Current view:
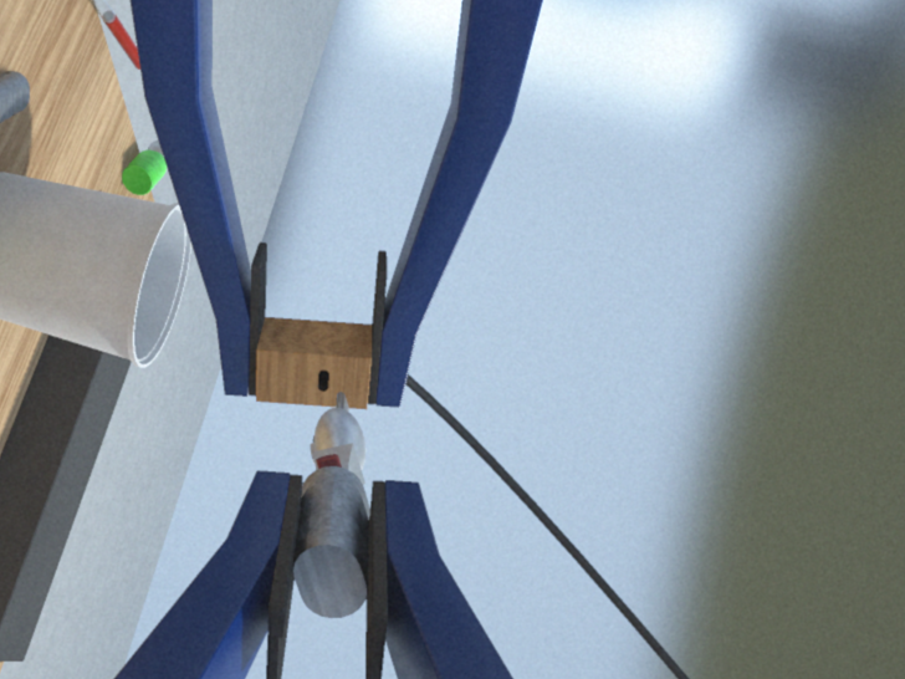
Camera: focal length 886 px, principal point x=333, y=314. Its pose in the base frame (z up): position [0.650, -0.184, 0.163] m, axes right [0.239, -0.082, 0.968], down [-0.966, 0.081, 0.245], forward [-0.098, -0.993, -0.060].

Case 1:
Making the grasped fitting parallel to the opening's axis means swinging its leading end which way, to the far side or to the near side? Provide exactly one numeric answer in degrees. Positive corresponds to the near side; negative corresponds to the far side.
5.3
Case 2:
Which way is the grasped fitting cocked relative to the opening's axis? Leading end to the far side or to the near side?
far side
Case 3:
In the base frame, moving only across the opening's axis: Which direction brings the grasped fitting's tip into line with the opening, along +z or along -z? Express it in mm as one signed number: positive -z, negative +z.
4
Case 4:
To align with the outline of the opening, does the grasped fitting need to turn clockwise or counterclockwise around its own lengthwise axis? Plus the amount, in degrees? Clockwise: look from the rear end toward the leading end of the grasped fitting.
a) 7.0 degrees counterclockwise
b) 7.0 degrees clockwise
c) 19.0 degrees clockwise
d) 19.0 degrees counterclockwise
c
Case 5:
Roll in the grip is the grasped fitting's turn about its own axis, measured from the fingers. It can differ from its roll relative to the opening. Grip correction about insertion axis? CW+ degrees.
+19.0°
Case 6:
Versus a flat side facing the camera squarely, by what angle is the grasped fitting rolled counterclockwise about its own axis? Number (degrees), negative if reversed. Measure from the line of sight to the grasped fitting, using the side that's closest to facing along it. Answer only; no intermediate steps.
19.0
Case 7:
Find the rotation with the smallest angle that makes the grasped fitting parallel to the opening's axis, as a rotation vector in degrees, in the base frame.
[1, 0, 5]
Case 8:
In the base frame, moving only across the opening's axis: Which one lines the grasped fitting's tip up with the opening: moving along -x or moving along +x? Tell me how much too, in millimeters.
2 mm -x
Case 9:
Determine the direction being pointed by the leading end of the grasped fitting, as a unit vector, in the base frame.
[0.26, -0.96, -0.10]
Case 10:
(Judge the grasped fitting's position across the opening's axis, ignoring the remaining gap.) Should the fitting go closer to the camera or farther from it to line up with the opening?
Farther
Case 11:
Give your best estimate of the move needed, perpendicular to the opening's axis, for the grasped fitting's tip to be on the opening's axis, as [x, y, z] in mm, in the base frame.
[-2.1, -0.3, -4.2]
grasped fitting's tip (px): x=343, y=401
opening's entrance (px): x=323, y=380
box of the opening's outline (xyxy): [317, 369, 329, 391]
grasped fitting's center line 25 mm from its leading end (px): x=338, y=464
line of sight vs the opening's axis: 30.6 degrees
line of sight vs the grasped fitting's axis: 26.5 degrees
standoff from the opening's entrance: 10 mm
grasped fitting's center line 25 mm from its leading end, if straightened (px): x=337, y=475
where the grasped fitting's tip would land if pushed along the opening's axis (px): x=344, y=376
